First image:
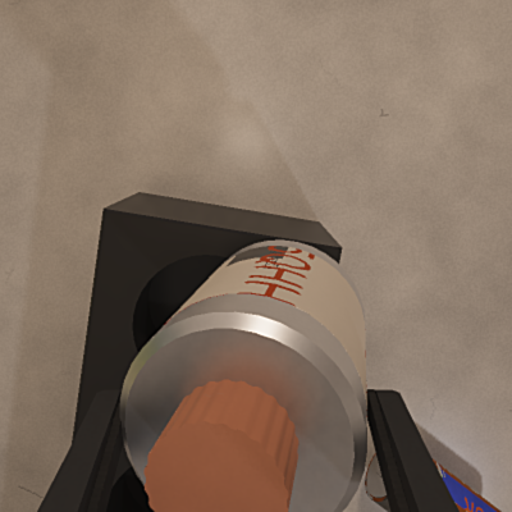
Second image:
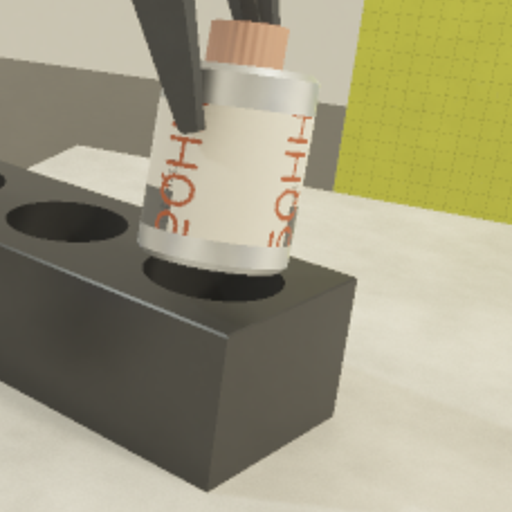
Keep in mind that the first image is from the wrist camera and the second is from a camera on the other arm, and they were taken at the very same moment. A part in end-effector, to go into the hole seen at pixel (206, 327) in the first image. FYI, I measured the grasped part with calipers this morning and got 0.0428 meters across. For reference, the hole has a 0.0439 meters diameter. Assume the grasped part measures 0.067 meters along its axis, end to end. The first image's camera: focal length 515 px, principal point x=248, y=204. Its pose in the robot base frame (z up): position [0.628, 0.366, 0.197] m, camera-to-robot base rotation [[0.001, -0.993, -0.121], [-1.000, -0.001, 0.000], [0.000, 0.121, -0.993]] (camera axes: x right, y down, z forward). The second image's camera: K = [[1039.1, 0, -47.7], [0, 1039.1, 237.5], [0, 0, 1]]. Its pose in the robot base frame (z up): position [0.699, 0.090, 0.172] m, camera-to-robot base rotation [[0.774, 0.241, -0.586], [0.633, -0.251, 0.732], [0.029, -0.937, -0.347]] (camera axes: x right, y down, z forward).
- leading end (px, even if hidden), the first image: x=283, y=316
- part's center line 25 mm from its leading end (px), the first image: x=266, y=357
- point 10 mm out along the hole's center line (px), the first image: x=203, y=340
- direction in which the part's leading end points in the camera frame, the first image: [0.21, -0.16, 0.96]
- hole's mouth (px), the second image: x=212, y=273
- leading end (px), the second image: x=209, y=259
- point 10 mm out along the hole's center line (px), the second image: x=216, y=243
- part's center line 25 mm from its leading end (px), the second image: x=224, y=174
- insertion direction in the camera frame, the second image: [-0.03, 0.94, 0.35]
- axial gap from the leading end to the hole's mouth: 13.1 mm
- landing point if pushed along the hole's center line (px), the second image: x=204, y=301
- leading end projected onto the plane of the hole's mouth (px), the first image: x=280, y=301
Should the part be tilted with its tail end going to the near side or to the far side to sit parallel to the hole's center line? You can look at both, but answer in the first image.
near side
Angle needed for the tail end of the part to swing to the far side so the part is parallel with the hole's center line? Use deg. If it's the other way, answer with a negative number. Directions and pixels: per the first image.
-3
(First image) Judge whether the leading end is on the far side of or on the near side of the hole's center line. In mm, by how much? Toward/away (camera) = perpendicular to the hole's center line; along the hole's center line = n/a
8.7 mm to the near side
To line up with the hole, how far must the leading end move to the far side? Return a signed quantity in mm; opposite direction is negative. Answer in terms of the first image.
8.7
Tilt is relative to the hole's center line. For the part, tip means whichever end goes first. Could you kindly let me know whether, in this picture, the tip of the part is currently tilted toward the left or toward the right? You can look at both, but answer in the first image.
The tip is tilted toward the right.
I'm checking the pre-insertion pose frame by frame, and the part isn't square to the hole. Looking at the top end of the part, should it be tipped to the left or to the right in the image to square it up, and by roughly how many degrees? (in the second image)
To the left, about 3°
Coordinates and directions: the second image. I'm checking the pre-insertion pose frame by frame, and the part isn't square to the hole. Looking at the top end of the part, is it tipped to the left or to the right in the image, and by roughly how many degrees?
To the right, about 3°
